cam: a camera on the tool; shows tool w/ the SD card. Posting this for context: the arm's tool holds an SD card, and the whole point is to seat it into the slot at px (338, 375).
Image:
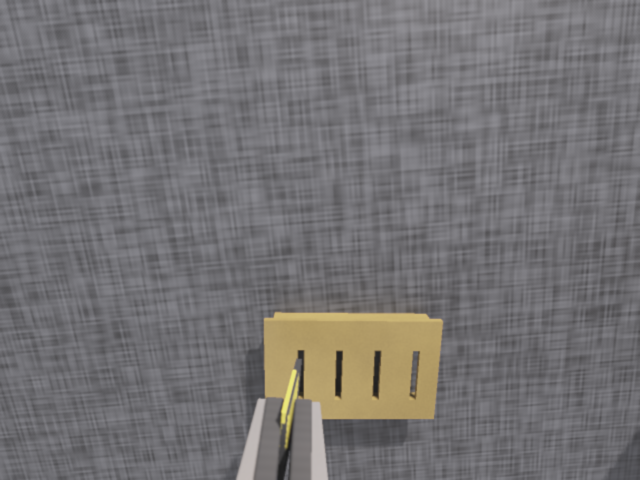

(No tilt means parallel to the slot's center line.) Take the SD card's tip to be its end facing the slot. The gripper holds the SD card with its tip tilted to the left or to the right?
The tip is tilted to the right.
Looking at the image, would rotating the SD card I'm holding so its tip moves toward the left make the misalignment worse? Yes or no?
No
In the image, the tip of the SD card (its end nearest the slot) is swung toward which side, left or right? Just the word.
right
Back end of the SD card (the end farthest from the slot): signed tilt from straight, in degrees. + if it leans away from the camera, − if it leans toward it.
-3°
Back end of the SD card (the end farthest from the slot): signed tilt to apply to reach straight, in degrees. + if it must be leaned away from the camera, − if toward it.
3°
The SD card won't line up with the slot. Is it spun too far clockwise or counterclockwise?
It's spun 4° too far clockwise.
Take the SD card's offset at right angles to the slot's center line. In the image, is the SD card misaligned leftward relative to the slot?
Yes
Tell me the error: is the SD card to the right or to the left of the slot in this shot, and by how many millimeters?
To the left, 17.7 millimeters
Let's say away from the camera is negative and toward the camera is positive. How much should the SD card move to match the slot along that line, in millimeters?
-11.2 mm
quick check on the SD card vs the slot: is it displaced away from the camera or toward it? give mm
toward the camera, 11.2 mm
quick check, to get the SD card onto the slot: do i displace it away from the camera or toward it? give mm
away from the camera, 11.2 mm
